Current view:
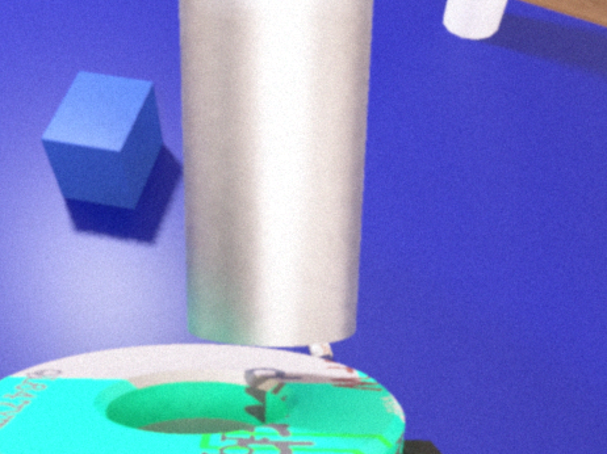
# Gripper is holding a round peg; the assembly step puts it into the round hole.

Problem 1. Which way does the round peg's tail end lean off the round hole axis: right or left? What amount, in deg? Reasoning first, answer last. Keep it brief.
Tip at [271, 327]
50 mm back along its center line: [275, 27]
If it were straight, that would be at [278, 26]
The difference has a component of 3.1 px left
At about 6.11 px/mm, that's 3.1 / 6.11 = 0.5 mm
Its tail end leans asin(0.5 / 50) = 1° that way, so its tip points right
Answer: left, 1°
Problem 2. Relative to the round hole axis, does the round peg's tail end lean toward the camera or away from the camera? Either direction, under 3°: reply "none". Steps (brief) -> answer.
If it were straight, the round peg would be seen about 78° from end-on
It's seen about 79° from end-on
Its tail end leans 79 - 78 = 1° away from the camera, so its tip points toward the camera
Answer: none
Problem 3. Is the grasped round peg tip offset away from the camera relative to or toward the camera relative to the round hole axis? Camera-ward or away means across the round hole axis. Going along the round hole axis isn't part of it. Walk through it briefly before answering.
Tip at [271, 327], round hole at [197, 397]
Gap along the axis ≈ 12.6 mm
Pushed straight in, it lands at [269, 391]
Its miss has a component of 5.8 px away from the camera
Scale that way ≈ 1.66 px/mm
Offset = 5.8 / 1.66 = 3.5 mm
Answer: away
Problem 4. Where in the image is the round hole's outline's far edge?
[202, 371]
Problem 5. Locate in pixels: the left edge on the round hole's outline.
[106, 396]
